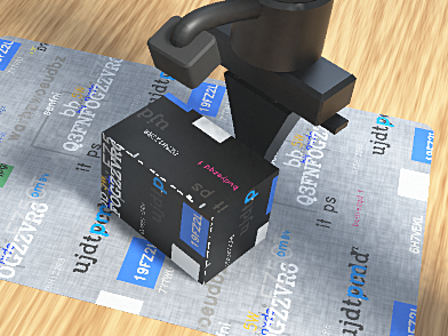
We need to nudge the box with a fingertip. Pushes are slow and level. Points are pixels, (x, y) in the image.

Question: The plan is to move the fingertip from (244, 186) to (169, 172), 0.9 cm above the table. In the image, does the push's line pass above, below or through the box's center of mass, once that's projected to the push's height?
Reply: Above it

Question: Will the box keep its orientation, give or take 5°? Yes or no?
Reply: No
